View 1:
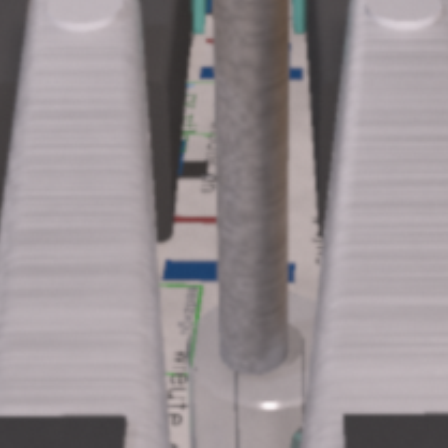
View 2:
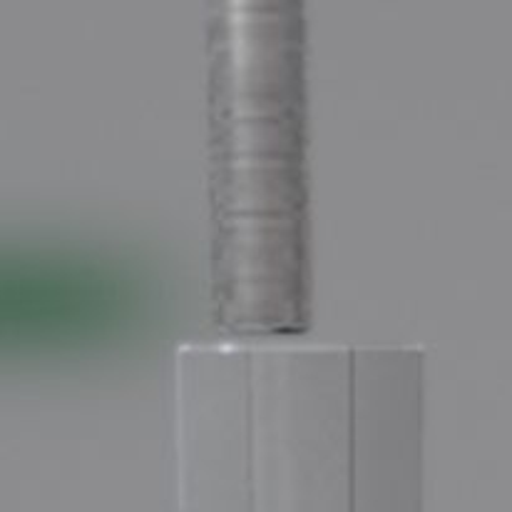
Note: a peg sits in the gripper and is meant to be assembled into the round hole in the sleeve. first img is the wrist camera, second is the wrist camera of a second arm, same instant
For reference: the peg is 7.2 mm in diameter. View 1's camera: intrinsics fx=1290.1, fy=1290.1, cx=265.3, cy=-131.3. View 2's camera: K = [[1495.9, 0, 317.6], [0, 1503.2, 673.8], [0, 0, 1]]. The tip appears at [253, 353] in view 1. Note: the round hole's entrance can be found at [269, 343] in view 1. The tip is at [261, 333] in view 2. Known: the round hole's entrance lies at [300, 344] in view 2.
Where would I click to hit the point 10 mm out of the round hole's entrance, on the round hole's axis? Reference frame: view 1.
[269, 265]
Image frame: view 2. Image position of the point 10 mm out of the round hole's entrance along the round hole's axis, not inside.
[299, 196]
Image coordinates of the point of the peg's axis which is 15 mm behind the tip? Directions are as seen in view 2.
[258, 108]
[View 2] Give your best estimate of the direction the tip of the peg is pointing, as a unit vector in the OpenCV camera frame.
[0.00, 0.98, 0.21]
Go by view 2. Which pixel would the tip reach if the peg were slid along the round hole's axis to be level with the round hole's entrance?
[261, 344]
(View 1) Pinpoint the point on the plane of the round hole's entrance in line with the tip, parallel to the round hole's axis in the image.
[253, 358]
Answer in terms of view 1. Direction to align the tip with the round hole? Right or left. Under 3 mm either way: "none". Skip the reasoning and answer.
none
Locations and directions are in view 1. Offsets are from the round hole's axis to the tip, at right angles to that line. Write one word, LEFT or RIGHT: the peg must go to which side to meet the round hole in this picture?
RIGHT
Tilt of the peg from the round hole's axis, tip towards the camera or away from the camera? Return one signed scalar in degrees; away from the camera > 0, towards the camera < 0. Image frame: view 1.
0
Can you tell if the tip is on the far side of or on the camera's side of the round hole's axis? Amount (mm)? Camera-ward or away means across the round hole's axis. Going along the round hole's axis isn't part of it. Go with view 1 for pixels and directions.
2 mm to the camera's side
